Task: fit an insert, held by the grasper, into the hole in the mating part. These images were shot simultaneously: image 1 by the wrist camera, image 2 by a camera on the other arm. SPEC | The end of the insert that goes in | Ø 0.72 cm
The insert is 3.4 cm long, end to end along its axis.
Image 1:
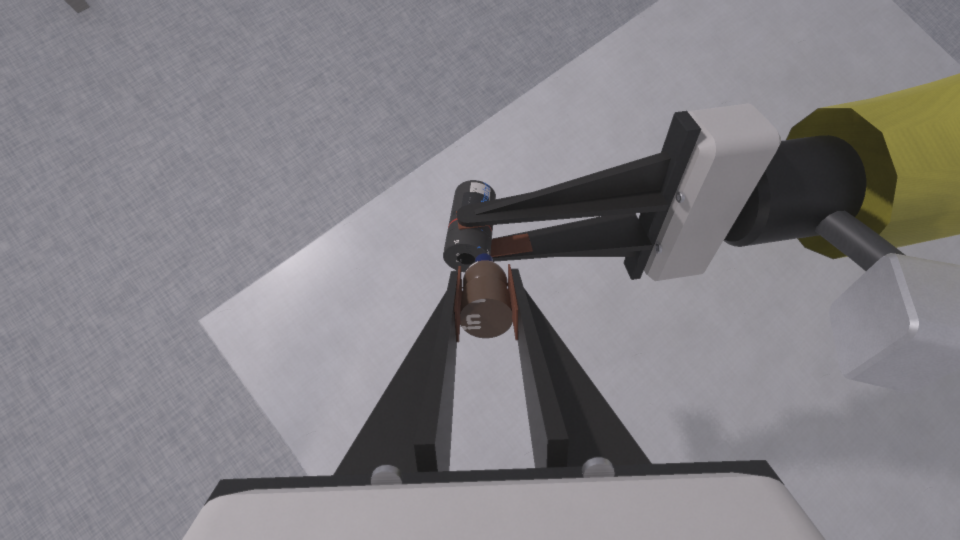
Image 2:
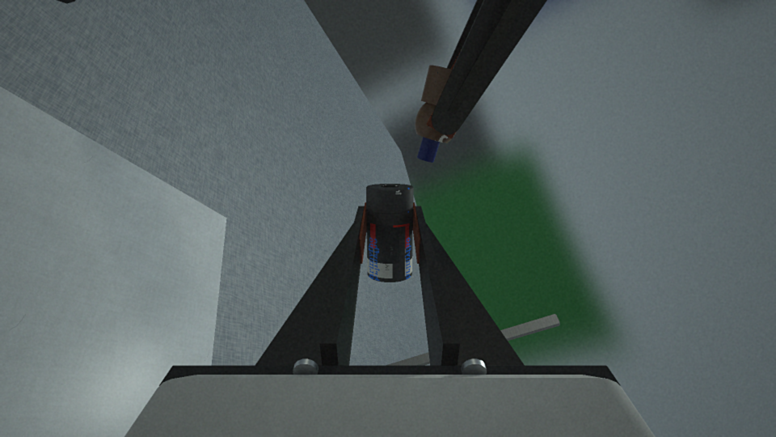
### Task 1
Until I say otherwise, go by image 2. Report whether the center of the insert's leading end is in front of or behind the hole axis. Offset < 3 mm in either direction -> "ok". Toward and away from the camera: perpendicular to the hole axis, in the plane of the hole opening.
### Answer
in front

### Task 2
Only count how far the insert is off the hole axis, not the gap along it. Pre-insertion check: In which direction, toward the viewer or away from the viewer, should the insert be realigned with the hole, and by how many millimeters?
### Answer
Away from the viewer, 9.1 mm

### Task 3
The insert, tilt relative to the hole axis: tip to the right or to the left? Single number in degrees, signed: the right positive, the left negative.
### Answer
-16

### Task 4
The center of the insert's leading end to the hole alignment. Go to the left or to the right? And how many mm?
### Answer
15.0 mm left

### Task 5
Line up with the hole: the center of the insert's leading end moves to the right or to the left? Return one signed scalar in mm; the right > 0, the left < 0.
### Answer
-15.0
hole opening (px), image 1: (466, 259)
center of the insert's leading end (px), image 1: (484, 260)
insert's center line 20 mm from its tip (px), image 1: (485, 292)
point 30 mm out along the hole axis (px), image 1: (457, 316)
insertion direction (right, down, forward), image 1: [0.09, -0.79, 0.61]
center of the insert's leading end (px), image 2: (425, 159)
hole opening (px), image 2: (389, 186)
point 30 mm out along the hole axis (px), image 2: (389, 116)
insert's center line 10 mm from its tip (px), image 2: (432, 135)
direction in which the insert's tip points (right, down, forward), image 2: [-0.27, 0.91, 0.32]
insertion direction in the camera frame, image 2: [0.00, 0.98, 0.22]
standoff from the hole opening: 12.1 mm
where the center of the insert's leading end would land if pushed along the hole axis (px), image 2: (424, 189)
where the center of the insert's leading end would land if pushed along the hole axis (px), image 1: (486, 237)
